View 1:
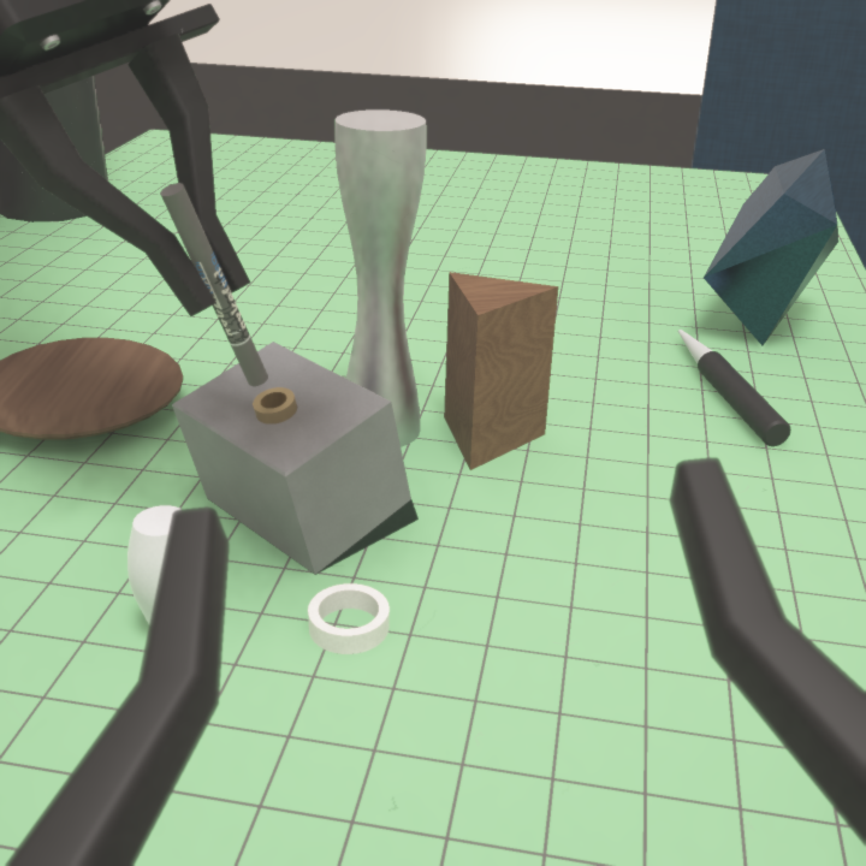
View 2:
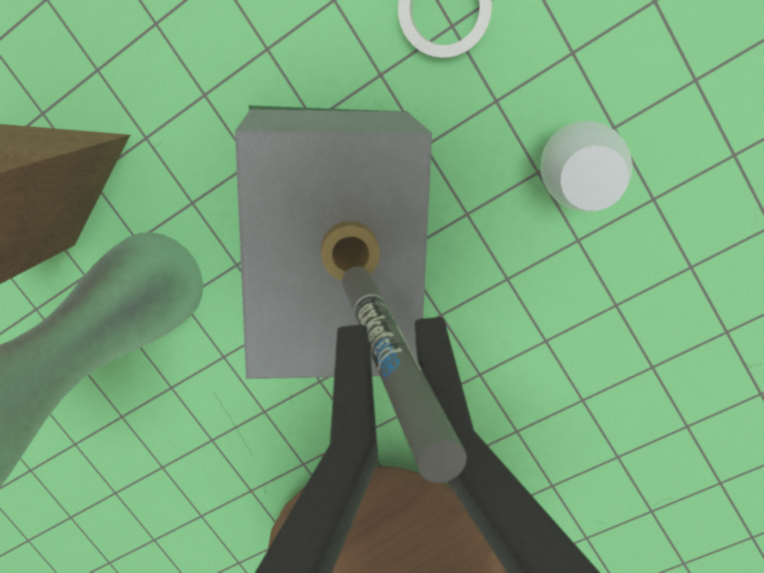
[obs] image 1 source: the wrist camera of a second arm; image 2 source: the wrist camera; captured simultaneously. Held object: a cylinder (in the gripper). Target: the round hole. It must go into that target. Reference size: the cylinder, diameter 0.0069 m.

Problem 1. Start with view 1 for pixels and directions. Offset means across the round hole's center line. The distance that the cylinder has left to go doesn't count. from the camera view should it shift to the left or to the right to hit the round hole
to the right
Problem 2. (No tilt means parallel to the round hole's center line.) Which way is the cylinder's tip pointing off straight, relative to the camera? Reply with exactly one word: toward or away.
away
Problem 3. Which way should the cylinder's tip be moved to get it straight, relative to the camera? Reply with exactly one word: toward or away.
toward
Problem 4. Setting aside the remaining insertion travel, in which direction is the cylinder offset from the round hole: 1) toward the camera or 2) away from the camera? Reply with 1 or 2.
2
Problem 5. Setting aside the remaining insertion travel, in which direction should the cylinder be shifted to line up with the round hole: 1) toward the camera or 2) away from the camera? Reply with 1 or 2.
1
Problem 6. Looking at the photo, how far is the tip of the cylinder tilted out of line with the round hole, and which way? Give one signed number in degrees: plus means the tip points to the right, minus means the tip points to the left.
6°
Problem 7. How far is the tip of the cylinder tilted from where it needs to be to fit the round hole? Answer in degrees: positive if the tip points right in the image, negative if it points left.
+6°
